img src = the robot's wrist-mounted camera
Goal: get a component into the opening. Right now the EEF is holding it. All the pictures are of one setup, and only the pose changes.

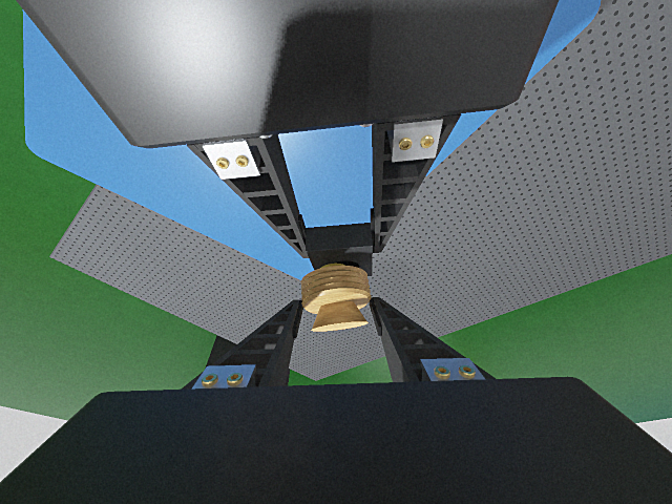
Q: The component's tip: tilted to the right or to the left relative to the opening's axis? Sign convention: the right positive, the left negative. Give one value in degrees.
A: -4.4
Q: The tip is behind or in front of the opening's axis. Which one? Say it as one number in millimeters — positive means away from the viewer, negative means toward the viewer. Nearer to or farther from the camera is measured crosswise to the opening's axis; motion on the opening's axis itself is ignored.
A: 0
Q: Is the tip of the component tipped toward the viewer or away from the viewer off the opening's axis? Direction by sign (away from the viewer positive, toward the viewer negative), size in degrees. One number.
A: +2.9
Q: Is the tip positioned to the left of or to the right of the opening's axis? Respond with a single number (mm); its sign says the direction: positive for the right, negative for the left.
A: -7
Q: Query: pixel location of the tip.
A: [333, 269]
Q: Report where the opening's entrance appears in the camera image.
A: [344, 267]
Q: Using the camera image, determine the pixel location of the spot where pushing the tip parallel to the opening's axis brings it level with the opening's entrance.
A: [333, 267]

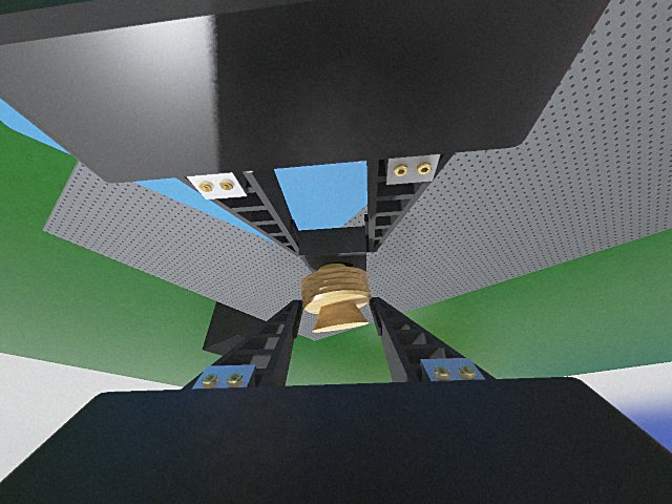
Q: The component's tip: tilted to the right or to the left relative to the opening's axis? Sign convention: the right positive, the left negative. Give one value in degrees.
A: -5.9
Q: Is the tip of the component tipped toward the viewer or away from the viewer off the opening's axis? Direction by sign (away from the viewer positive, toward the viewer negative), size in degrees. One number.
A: +8.6
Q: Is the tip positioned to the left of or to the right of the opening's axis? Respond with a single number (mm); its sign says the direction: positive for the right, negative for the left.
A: -4
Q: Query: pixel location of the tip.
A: [332, 269]
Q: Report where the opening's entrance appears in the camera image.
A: [338, 266]
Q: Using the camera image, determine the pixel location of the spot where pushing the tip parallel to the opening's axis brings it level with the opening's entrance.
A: [332, 266]

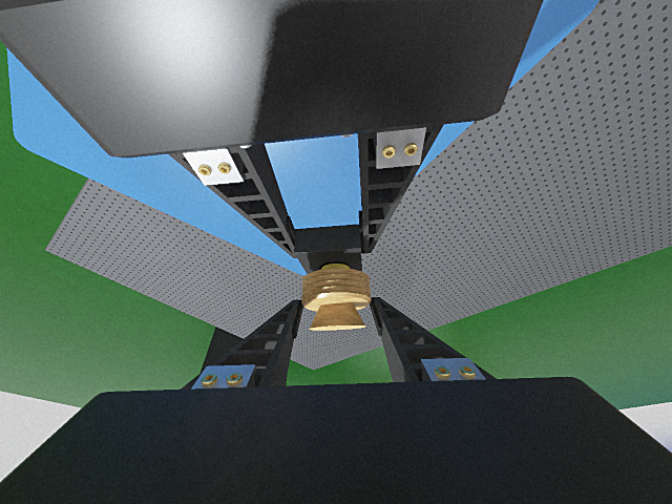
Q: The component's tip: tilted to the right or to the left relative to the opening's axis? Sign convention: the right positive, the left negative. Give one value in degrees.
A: -0.1
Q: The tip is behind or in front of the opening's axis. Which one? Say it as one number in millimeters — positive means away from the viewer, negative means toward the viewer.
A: -2
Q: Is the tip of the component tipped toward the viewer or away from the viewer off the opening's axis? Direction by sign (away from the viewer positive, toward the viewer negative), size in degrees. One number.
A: +0.5
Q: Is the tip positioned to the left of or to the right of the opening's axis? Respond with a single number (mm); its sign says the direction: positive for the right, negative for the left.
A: +1
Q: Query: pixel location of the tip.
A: [335, 269]
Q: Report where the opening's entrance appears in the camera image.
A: [334, 267]
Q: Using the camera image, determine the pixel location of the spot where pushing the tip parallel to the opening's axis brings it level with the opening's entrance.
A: [335, 266]

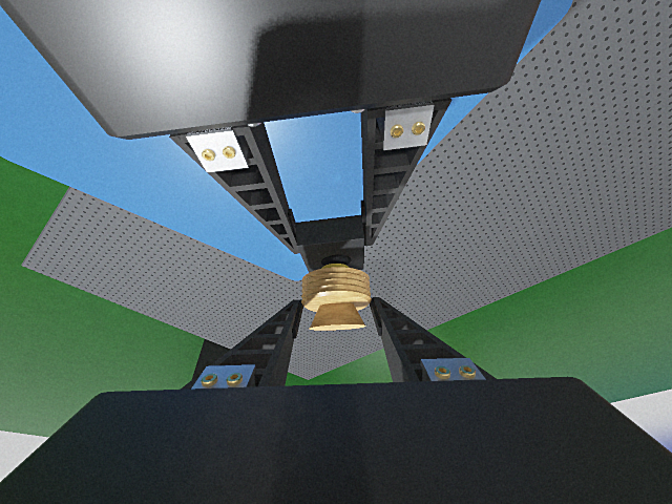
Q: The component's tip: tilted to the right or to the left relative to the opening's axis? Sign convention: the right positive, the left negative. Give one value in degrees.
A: +3.1
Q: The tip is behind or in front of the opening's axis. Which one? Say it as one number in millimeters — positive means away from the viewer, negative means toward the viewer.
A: +3
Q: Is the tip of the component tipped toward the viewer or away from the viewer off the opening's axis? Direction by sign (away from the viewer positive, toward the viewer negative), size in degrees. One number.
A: +0.5
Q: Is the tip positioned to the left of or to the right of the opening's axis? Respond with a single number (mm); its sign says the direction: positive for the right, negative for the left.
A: -1
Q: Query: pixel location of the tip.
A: [335, 269]
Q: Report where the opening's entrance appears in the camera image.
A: [336, 261]
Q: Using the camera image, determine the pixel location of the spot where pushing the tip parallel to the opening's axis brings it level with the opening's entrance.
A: [334, 263]

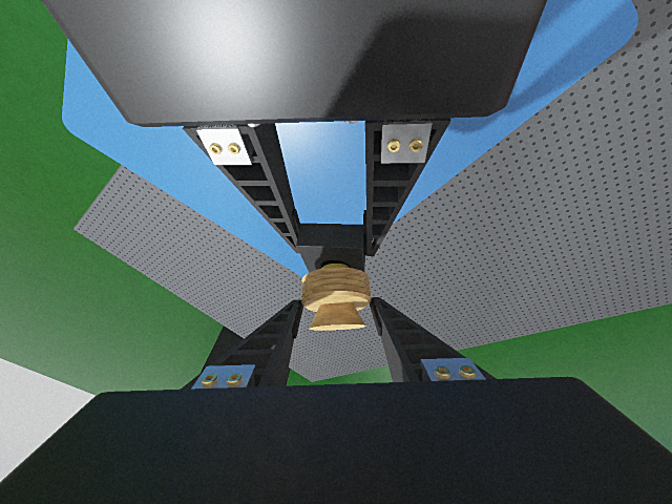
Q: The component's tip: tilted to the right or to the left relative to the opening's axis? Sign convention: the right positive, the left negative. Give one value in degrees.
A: -7.3
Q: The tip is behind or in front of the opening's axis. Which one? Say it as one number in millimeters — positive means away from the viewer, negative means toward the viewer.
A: 0
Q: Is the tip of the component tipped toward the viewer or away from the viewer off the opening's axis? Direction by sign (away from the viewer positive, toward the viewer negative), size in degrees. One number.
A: -0.6
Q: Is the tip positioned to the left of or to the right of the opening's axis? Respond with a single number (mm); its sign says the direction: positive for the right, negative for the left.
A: 0
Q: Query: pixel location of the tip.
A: [335, 269]
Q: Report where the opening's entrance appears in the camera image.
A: [335, 266]
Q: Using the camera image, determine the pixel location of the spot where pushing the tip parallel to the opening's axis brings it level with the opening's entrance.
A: [335, 266]

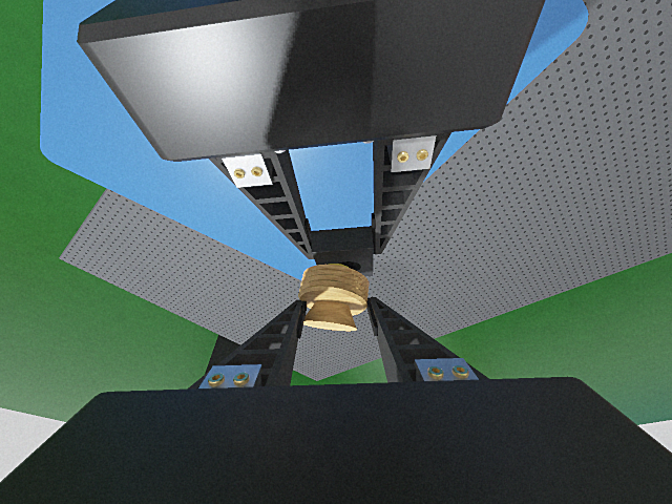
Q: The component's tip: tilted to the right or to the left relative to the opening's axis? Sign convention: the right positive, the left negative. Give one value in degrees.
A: +10.1
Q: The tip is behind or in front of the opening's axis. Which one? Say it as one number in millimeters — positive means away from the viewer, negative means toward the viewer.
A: -11
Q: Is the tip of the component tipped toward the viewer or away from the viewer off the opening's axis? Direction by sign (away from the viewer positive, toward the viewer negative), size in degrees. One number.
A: +4.9
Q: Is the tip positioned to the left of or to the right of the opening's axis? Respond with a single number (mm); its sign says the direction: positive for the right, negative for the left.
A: -6
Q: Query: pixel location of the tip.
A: [337, 270]
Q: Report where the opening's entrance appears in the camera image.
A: [347, 267]
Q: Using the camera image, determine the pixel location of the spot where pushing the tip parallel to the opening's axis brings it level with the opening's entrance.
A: [337, 261]

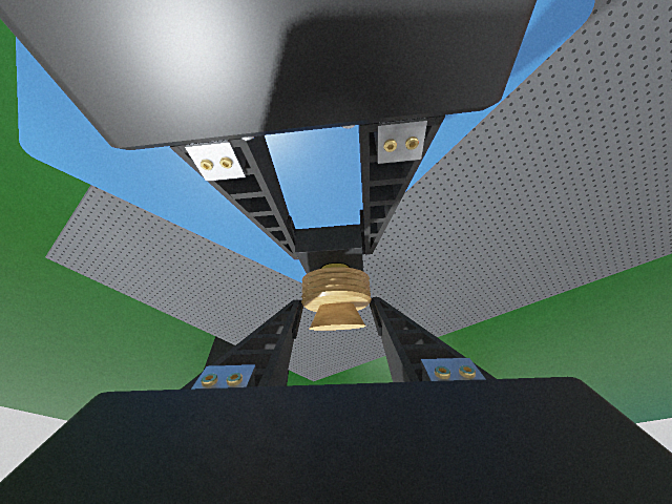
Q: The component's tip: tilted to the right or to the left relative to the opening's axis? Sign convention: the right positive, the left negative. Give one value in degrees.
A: 0.0
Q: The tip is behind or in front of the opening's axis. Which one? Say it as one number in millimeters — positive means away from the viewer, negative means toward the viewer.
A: 0
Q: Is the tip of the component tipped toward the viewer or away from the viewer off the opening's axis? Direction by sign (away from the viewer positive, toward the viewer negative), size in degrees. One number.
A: 0.0
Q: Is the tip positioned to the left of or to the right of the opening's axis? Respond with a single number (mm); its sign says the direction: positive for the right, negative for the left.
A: 0
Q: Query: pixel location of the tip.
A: [335, 269]
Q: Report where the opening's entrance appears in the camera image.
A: [335, 268]
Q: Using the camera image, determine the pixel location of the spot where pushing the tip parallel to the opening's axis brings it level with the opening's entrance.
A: [335, 268]

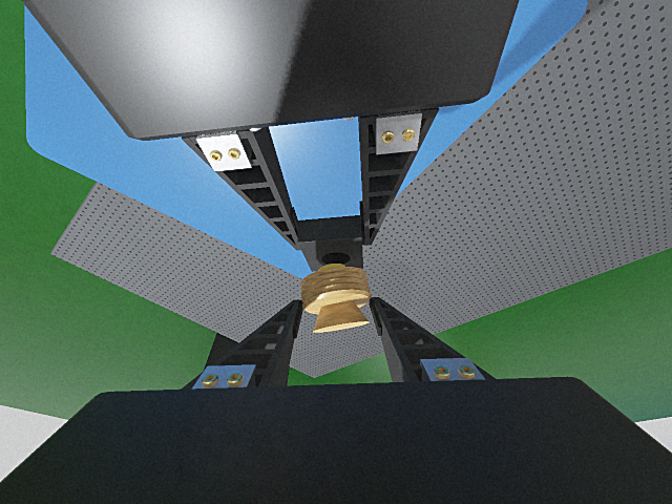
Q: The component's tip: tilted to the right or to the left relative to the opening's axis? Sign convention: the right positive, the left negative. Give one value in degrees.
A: -6.8
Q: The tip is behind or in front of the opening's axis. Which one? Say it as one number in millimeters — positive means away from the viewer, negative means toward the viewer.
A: -4
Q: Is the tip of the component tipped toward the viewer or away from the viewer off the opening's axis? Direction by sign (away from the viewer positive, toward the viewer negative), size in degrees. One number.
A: +0.3
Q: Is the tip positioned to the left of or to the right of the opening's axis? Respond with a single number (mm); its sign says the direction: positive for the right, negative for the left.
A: -3
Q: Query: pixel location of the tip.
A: [332, 269]
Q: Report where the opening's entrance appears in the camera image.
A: [336, 259]
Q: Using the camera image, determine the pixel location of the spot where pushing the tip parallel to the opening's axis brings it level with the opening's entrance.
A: [331, 256]
